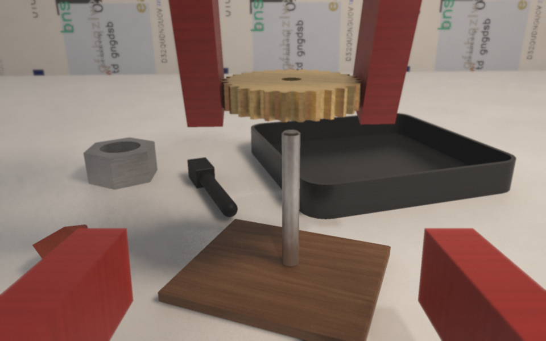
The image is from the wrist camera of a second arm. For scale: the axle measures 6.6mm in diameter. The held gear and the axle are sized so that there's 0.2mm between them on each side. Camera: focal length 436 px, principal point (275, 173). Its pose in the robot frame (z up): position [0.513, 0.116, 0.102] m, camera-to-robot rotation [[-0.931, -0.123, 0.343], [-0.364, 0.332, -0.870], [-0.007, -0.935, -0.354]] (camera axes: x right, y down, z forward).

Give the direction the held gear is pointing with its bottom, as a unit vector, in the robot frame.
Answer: [0.00, -0.01, -1.00]

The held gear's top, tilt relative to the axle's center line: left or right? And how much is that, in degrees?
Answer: 0°

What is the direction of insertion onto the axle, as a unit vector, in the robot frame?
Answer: [0.00, 0.00, -1.00]

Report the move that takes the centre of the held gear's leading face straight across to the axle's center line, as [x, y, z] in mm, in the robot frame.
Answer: [0.0, 0.1, 0.0]

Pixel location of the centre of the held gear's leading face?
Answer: (291, 104)

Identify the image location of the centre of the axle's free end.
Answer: (291, 131)

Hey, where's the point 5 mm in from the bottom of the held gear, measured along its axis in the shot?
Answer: (291, 90)

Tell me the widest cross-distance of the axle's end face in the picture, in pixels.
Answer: 14 px

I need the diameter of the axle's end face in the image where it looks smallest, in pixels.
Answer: 4 px

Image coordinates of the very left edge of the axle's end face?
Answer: (283, 131)

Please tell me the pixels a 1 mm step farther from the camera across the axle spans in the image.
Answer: 0.7

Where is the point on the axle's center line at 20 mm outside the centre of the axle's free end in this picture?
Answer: (291, 75)

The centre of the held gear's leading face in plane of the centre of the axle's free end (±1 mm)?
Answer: no

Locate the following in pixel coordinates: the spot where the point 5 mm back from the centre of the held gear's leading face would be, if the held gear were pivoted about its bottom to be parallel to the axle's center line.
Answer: (291, 90)

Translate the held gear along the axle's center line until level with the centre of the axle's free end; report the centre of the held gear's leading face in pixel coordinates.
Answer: (291, 131)
